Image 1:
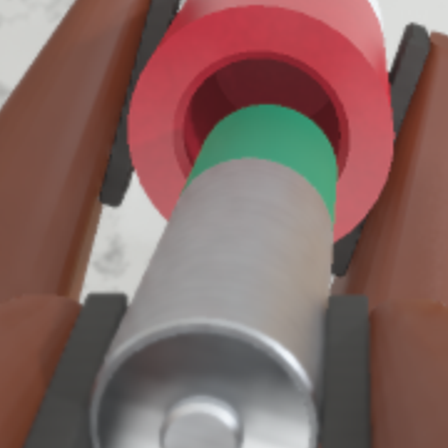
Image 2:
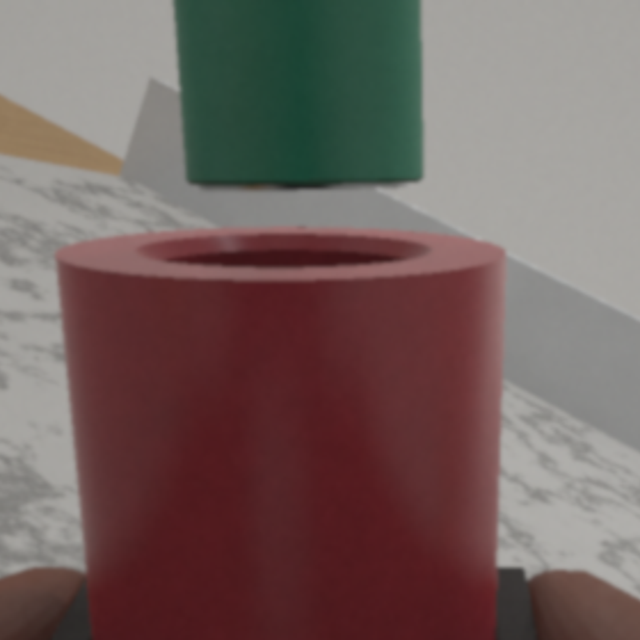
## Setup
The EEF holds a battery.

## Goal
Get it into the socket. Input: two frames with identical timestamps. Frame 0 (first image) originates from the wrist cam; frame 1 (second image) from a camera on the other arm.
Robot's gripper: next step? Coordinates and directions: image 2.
Tilt the battery's tail end 3° to the near side, pivoting on its tip. Shift the battery 1.0 mm left and 1.6 mm to the far side. Then push it straight in.
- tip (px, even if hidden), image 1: [268, 171]
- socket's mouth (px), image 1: [261, 138]
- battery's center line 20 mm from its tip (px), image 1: [246, 256]
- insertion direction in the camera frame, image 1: [-0.02, -0.40, 0.92]
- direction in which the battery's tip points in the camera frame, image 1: [-0.01, -0.35, 0.94]
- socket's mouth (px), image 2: [285, 248]
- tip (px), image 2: [306, 188]
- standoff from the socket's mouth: 2.8 mm
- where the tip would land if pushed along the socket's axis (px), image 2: [308, 252]
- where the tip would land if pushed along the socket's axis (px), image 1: [270, 160]

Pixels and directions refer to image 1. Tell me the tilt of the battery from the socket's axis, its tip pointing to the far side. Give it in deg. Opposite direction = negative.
3

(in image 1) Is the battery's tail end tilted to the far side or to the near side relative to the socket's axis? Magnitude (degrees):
3° to the near side
